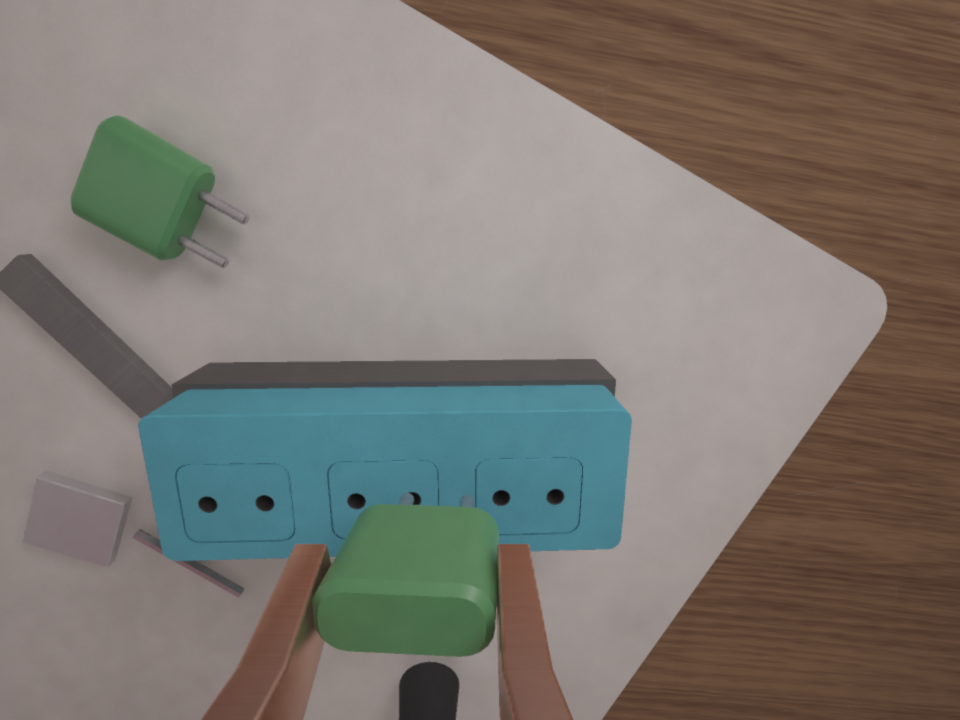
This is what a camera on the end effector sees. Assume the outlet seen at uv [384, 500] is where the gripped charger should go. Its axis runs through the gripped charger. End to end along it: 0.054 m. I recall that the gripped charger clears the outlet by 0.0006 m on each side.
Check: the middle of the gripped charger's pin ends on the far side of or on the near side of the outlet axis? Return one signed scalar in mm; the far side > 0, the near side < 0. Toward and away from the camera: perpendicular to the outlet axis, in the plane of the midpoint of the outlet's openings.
-10.9
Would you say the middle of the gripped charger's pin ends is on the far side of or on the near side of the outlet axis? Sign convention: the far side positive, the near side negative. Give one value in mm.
-10.9
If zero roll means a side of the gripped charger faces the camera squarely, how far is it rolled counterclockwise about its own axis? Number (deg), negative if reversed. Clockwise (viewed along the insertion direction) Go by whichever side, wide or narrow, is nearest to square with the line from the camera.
16
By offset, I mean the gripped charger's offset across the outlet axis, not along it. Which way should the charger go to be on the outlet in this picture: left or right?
left
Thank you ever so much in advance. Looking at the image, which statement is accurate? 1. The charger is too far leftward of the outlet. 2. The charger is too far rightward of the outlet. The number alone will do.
2
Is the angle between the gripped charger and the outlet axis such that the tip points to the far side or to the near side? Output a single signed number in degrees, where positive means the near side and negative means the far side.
-1
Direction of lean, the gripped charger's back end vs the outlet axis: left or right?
left
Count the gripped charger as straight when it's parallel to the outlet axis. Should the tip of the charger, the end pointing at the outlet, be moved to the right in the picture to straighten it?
No
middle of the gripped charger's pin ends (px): (437, 499)
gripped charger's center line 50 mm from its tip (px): (404, 612)
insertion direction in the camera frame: [-0.05, -0.27, 0.96]
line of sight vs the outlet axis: 32°
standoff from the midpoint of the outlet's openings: 12.6 mm
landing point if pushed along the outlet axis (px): (438, 479)
